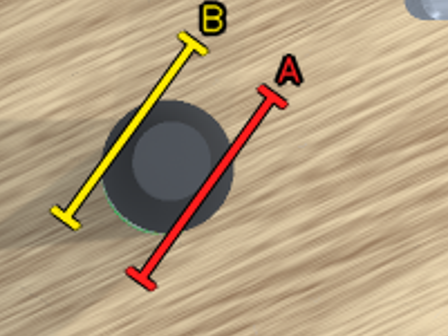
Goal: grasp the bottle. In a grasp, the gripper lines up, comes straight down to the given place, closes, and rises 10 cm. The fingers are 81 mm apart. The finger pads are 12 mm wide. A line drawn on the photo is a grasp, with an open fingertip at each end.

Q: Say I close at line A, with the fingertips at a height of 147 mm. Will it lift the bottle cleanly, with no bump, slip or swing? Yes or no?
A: No
